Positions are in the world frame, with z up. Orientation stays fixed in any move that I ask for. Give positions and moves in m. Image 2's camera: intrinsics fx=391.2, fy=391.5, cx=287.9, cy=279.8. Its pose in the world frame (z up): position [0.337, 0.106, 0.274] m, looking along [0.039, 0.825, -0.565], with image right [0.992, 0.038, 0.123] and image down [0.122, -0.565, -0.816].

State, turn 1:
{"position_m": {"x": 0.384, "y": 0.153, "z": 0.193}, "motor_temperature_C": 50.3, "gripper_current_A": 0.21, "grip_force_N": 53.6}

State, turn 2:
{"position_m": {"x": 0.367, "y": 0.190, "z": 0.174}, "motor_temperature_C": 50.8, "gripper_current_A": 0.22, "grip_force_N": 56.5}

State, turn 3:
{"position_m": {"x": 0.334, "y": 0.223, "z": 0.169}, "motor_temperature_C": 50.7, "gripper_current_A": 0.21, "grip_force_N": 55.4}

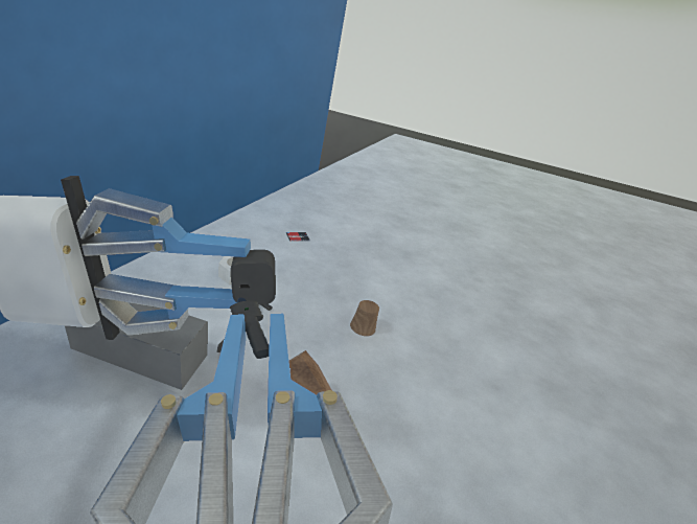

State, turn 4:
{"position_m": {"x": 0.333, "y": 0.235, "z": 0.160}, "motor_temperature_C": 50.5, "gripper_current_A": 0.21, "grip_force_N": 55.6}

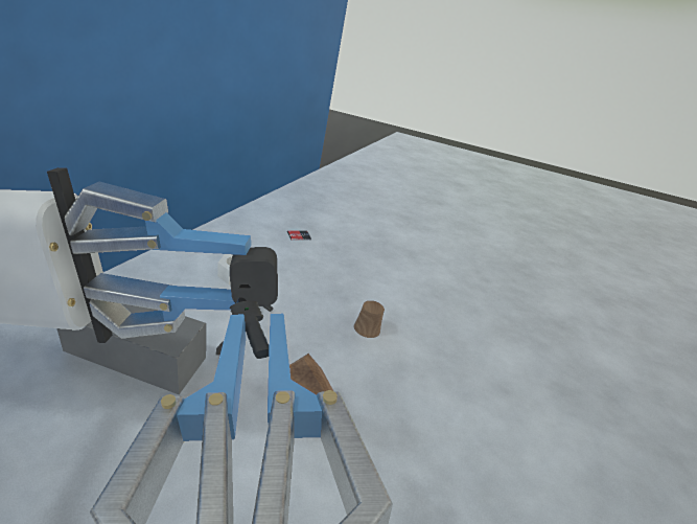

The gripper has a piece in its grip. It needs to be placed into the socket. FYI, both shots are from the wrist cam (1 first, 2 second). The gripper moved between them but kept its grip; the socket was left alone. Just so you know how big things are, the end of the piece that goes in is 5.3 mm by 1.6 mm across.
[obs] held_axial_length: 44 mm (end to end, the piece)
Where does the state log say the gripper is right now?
{"x": 0.333, "y": 0.235, "z": 0.160}
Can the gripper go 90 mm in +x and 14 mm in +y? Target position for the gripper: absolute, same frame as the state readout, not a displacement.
{"x": 0.423, "y": 0.249, "z": 0.160}
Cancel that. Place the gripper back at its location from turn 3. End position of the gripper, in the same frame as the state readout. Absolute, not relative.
{"x": 0.334, "y": 0.223, "z": 0.169}
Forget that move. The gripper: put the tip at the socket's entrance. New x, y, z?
{"x": 0.333, "y": 0.248, "z": 0.158}
